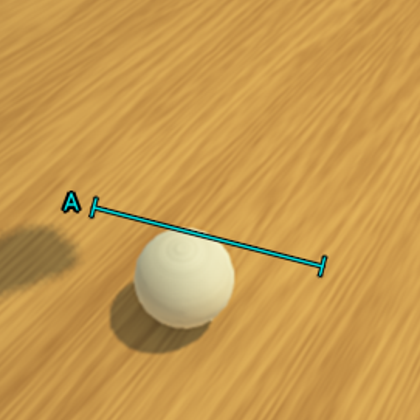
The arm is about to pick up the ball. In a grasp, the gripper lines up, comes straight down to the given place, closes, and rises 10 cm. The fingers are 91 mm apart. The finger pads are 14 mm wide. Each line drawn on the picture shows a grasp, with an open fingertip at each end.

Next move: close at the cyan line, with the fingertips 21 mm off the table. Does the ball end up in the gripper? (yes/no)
no
